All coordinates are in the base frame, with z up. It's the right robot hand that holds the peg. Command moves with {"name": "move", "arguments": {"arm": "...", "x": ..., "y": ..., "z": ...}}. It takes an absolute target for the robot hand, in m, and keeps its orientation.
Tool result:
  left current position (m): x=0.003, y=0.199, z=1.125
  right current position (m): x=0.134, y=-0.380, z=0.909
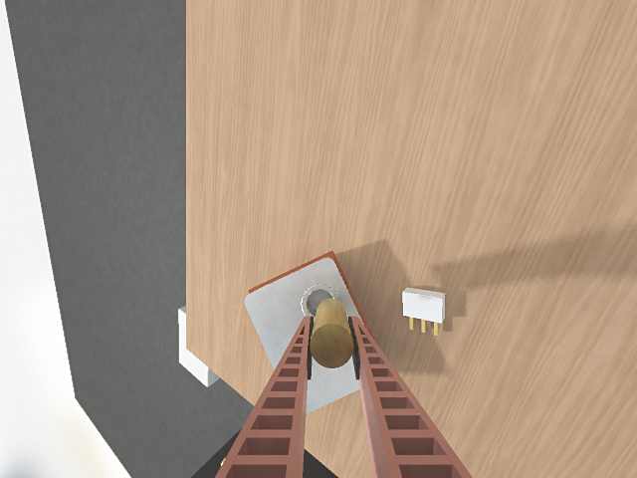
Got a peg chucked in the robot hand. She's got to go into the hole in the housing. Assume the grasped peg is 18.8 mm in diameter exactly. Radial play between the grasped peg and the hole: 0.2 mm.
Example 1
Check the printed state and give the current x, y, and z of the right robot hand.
x=0.134, y=-0.380, z=0.909
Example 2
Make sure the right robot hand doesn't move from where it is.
{"name": "move", "arguments": {"arm": "right", "x": 0.134, "y": -0.380, "z": 0.909}}
